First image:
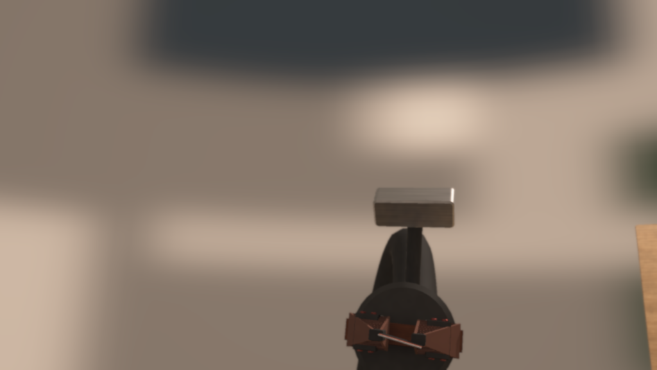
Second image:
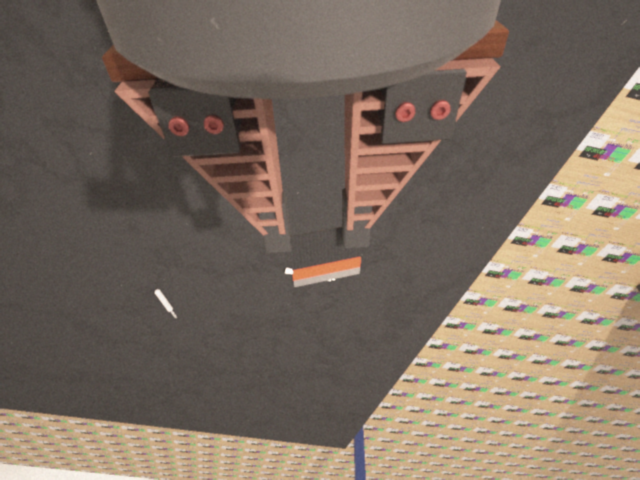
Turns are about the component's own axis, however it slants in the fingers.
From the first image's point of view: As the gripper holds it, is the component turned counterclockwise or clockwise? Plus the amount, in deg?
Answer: 11 deg clockwise
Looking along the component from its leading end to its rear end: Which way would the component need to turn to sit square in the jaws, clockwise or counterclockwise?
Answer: counterclockwise
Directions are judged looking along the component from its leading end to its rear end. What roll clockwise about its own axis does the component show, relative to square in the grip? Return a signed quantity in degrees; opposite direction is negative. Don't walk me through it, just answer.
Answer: 11
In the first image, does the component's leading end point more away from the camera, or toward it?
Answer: toward
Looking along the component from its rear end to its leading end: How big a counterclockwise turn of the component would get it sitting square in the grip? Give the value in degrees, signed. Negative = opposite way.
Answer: -11
